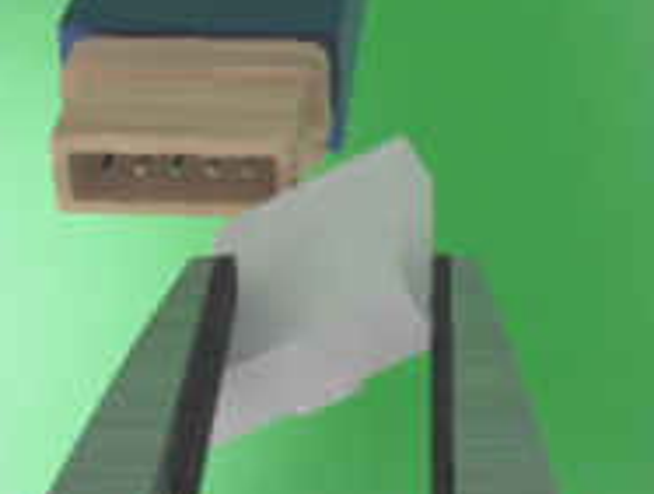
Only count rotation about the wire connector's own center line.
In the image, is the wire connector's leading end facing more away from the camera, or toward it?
Away
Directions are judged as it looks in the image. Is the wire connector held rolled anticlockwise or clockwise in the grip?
Anticlockwise
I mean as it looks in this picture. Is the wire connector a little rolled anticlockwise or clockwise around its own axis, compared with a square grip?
Anticlockwise
